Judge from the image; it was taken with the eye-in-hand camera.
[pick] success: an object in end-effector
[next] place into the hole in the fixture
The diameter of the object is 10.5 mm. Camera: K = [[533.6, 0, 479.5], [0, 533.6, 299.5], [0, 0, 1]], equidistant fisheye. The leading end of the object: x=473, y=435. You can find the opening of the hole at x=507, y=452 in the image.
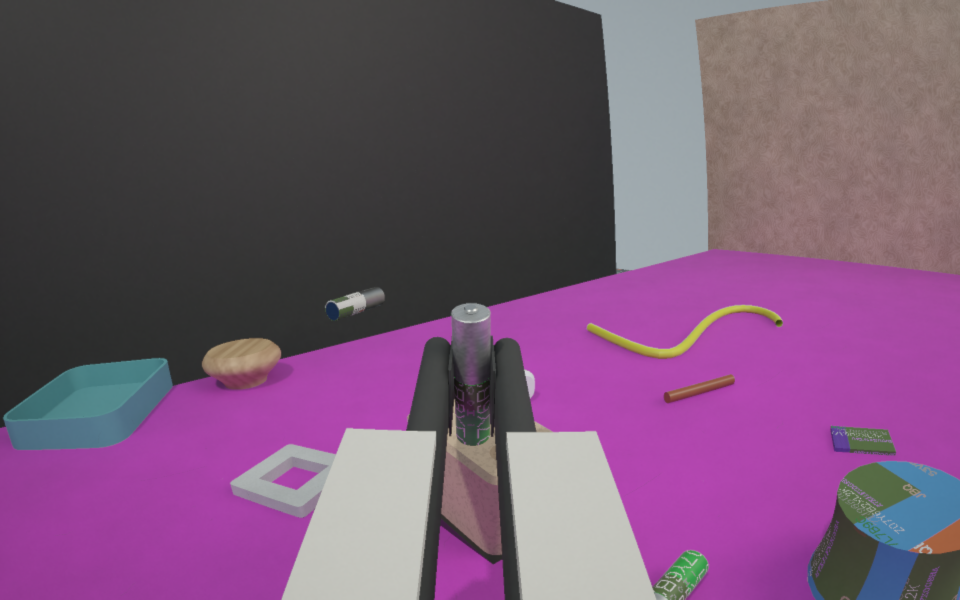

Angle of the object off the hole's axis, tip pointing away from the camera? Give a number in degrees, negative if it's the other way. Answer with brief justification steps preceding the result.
Tip at x=473, y=435
30 mm back along its center line: x=471, y=355
If it were straight, that would be at x=474, y=347
The difference has a component of 7.0 px towards the camera
At about 1.42 px/mm, that's 7.0 / 1.42 = 4.9 mm
Its rear end leans asin(4.9 / 30) = 9° that way, so its tip points away from the camera
=> 9
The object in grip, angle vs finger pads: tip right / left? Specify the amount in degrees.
right, 1 degree
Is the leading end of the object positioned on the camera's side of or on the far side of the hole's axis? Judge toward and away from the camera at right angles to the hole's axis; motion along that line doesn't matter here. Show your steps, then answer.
Tip at x=473, y=435, hole at x=507, y=452
Gap along the axis ≈ 11.4 mm
Pushed straight in, it lands at x=472, y=464
Its miss has a component of 13.1 px towards the camera
Scale that way ≈ 1.74 px/mm
Offset = 13.1 / 1.74 = 7.5 mm
=> camera's side
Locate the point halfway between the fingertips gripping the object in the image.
x=472, y=366
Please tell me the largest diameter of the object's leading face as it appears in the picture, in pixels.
32 px
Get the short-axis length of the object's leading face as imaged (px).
21 px
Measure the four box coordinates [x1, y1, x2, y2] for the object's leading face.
[456, 424, 489, 446]
